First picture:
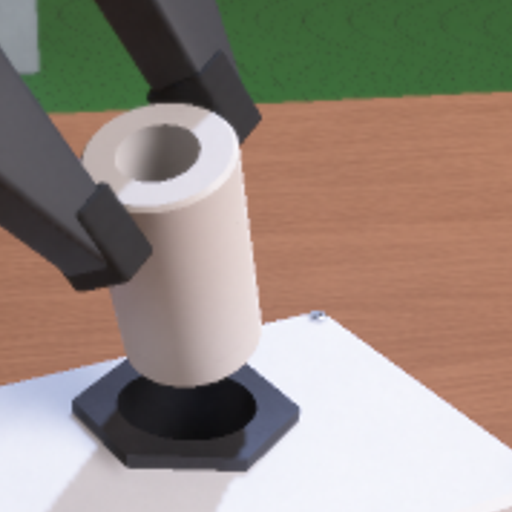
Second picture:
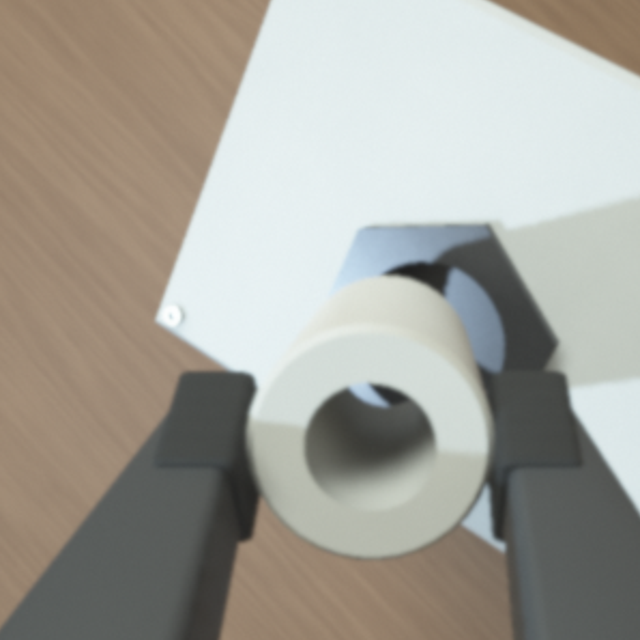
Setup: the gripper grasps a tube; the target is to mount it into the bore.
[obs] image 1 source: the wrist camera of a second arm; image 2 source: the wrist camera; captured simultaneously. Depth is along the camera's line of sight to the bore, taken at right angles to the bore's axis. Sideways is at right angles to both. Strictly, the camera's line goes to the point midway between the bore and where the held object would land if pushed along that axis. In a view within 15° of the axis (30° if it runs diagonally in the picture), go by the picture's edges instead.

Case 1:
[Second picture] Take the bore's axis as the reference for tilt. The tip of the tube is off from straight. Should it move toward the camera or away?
toward

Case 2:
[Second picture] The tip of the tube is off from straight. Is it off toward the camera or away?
away

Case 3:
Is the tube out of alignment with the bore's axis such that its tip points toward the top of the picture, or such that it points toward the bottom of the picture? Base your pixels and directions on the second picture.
up

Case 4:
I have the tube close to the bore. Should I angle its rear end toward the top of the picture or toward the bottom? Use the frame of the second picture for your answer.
Top

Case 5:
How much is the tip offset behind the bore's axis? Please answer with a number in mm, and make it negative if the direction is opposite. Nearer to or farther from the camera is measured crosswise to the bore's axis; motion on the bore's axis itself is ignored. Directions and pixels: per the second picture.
1.0

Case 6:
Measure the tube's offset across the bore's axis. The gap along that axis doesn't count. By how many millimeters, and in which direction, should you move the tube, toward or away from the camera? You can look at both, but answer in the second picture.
1.0 mm toward the camera
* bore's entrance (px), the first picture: [187, 403]
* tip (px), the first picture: [192, 333]
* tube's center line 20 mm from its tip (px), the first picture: [179, 265]
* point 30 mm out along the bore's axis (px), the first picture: [191, 280]
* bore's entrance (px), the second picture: [425, 342]
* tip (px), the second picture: [386, 361]
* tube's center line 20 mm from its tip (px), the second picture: [381, 390]
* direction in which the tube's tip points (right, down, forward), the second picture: [0.00, -0.20, 0.98]
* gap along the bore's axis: 17.0 mm
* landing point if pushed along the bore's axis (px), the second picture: [420, 341]
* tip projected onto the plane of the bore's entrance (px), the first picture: [189, 401]

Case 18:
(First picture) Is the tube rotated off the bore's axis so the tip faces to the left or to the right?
right
